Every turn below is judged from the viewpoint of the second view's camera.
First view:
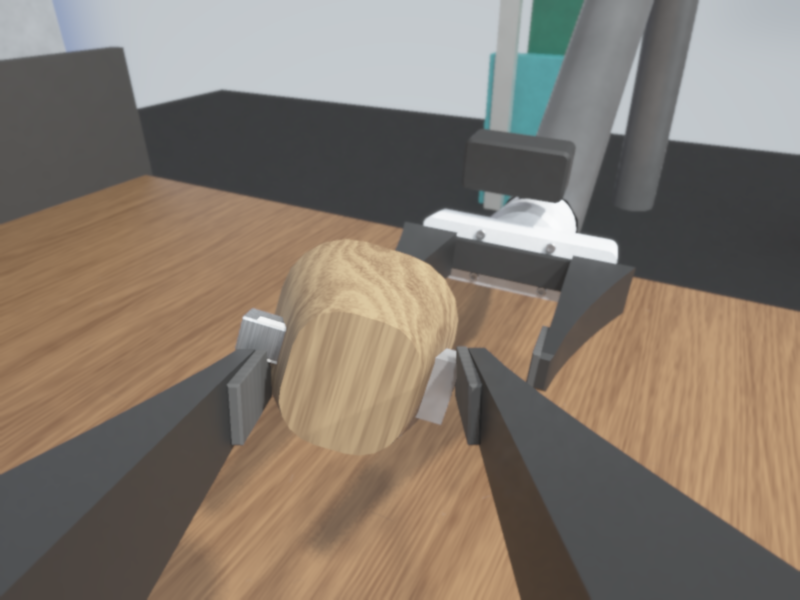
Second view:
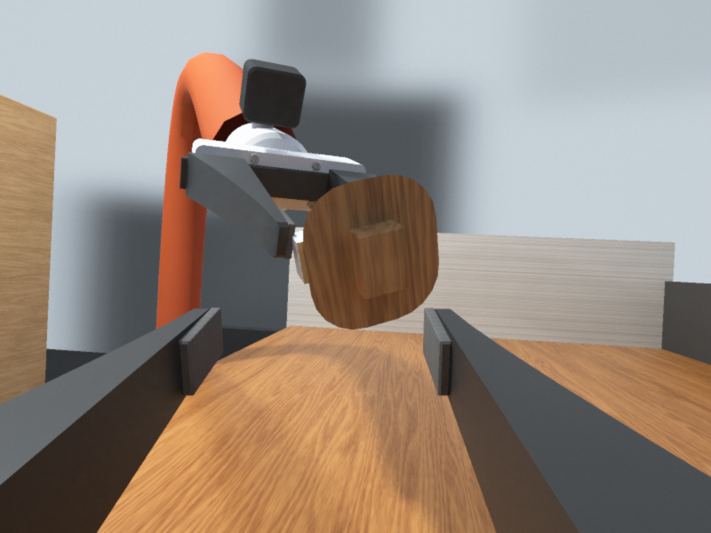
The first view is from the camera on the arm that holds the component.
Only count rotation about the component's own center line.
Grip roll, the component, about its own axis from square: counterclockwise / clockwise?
Counterclockwise
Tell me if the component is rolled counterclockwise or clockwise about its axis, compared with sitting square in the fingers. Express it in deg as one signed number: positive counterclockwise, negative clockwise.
17
